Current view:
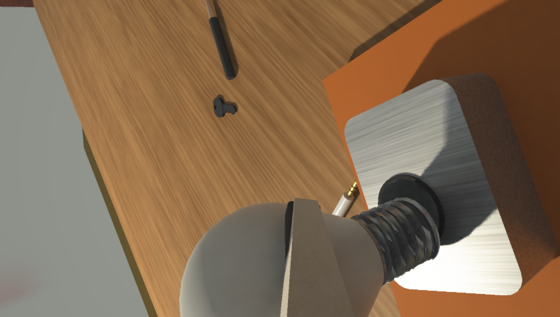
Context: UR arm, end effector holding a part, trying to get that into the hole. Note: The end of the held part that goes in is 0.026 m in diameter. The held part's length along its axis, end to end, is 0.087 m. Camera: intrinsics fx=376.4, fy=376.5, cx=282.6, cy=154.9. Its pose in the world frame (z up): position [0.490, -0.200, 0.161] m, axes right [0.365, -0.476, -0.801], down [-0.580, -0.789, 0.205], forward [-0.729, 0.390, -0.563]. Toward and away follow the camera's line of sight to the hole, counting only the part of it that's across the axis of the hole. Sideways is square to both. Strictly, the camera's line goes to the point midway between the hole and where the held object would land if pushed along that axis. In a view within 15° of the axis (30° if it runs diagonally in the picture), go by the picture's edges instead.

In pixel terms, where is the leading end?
[414, 228]

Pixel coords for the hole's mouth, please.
[407, 212]

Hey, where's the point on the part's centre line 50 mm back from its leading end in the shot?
[298, 281]

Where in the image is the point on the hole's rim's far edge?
[386, 223]

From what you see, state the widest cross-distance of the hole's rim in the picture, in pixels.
71 px

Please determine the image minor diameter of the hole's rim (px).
52 px

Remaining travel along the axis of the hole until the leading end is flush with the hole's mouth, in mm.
4.6 mm

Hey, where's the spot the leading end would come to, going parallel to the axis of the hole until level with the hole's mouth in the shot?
[421, 224]

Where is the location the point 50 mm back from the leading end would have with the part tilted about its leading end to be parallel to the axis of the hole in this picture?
[313, 281]

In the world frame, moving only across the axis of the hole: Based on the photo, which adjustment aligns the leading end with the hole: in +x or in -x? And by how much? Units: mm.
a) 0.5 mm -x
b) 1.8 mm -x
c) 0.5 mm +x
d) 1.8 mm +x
b

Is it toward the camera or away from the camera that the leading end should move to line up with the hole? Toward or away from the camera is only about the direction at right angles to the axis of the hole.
away

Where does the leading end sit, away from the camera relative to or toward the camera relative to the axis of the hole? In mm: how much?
toward, 2.7 mm

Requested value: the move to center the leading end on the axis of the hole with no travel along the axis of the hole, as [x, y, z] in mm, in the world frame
[-1.8, 6.8, 0.0]

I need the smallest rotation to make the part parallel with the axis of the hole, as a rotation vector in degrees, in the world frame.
[3, 11, 0]

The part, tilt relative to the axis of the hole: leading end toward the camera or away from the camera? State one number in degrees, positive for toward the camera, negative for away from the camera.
11

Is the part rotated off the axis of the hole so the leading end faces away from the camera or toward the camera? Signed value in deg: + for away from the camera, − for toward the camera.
-11

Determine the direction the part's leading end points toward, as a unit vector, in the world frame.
[0.19, -0.06, -0.98]
